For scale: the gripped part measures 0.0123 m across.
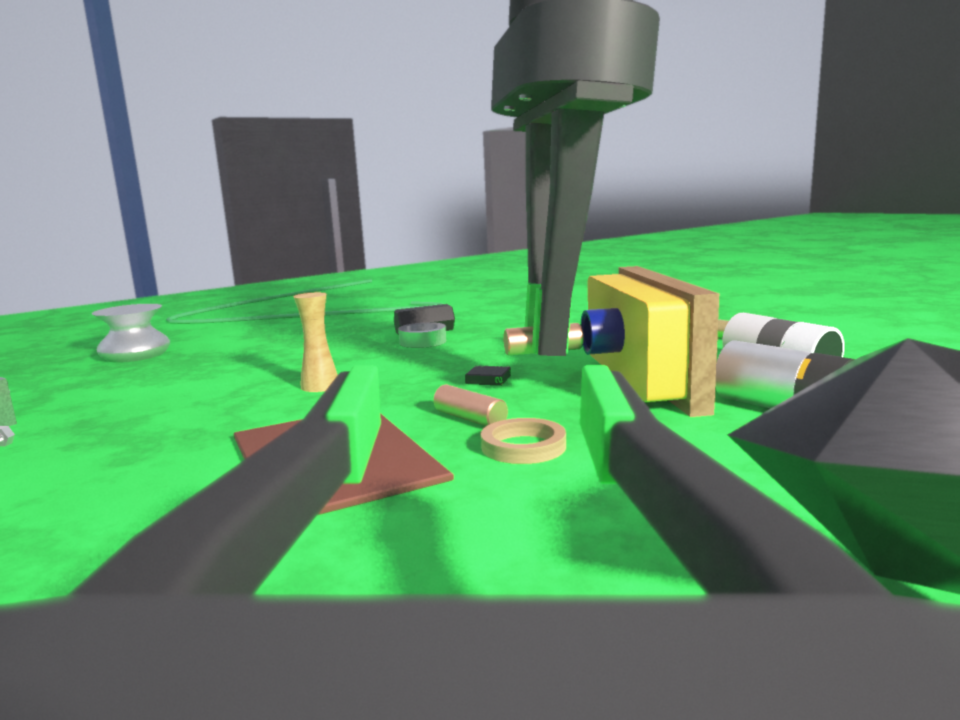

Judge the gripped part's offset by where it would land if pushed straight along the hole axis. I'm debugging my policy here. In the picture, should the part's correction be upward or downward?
Upward

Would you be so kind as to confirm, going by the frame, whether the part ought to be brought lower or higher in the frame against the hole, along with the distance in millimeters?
Higher, 1 mm

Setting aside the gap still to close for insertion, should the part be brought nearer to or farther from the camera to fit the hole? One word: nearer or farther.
nearer

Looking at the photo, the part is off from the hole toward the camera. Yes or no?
No
